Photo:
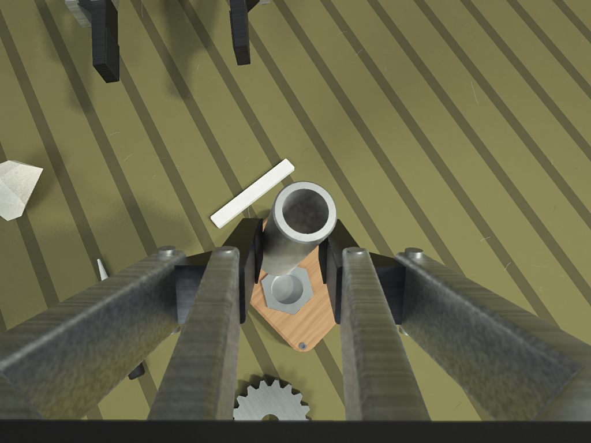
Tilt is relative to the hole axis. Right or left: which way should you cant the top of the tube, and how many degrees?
Left, 9 degrees
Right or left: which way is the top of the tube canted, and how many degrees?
Right, 9 degrees
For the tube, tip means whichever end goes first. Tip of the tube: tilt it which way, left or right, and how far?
9° to the right
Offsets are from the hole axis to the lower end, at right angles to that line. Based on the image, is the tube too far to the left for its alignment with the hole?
Yes
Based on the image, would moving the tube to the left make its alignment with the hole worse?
Yes
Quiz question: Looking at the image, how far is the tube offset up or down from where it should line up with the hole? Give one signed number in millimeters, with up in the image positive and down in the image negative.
+4.4 mm
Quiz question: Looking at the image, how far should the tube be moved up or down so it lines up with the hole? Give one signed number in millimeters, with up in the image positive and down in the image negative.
-4.4 mm
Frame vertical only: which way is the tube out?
Toward the top
